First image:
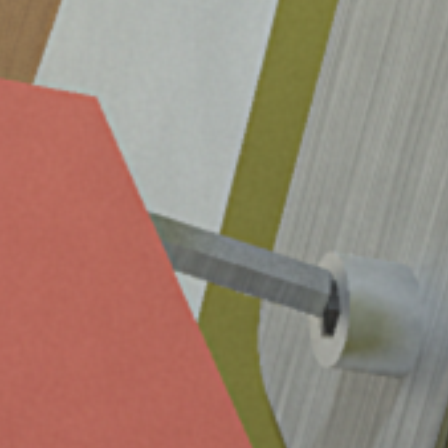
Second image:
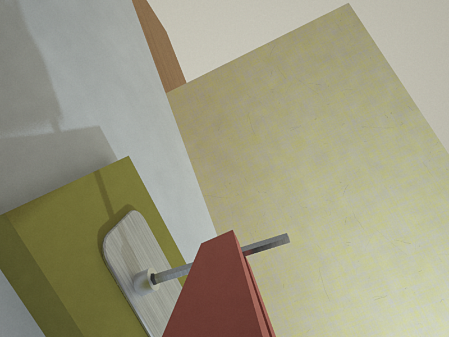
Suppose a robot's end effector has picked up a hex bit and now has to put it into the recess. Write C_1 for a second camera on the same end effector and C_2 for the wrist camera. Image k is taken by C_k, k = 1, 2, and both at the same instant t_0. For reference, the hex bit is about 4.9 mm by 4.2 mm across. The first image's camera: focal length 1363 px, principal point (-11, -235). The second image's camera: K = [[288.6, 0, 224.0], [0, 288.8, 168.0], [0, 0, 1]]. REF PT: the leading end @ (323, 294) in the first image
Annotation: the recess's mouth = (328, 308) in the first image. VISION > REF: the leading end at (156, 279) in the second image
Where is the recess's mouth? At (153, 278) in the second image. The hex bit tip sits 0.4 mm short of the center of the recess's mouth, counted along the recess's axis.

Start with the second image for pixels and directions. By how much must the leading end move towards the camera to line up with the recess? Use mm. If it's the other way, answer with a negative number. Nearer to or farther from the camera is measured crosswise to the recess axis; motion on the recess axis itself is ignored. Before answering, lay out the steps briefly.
The second image: leading end at (156, 279), recess at (153, 278)
The first image: leading end at (323, 294), recess at (328, 308)
Let g be the gap along the axis, d the offset away from the second image's camera, and s the offset downward in the second image
s ≈ 0.4 mm
In the second image it looks 0.9 mm out along the axis: 0.89 g + 0.46 d = 0.9
In the first image it looks -1.2 mm across the axis (down is positive): -0.83 d - 0.56 s = -1.2
Solving: g = 0.4 mm, d = 1.2 mm
Answer: 1.2
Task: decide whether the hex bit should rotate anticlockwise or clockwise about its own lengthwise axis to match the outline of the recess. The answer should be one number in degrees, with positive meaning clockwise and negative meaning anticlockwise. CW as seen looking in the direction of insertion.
0
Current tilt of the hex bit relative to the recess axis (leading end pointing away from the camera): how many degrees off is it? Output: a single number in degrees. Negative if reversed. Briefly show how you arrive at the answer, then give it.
If it were straight, the hex bit would be seen about 63° from end-on
It's seen about 70° from end-on
Its tail end leans 70 - 63 = 7° further from the camera, so its leading end points nearer to the camera
Answer: -7
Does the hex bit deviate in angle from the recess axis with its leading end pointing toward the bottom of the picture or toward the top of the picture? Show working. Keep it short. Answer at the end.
Leading end at (156, 279)
50 mm back along its center line: (264, 245)
If it were straight, that would be at (261, 236)
The difference has a component of 9.7 px toward the bottom of the picture
At about 2.44 px/mm, that's 9.7 / 2.44 = 4.0 mm
Its tail end leans asin(4.0 / 50) = 5° that way, so its leading end points toward the top of the picture
Answer: up
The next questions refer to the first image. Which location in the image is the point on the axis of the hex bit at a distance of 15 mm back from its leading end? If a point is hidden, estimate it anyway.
(171, 244)
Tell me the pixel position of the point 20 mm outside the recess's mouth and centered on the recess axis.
(118, 276)
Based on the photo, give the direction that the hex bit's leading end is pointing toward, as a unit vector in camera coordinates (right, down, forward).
[0.95, 0.32, 0.03]
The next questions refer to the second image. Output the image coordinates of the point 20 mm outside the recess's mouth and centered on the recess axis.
(194, 262)
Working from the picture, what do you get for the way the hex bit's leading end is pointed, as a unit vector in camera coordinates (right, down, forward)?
[-0.95, 0.30, 0.03]
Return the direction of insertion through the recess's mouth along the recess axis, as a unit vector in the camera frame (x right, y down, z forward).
[-0.91, 0.40, 0.13]
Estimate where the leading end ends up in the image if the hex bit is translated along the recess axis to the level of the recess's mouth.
(155, 279)
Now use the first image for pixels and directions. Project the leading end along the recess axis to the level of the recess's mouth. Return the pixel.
(328, 295)
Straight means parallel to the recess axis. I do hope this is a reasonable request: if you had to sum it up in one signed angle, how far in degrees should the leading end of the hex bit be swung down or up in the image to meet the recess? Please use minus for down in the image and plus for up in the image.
+8°
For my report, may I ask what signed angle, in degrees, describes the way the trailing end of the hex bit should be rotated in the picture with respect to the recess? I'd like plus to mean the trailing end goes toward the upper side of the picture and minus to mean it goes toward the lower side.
-8°
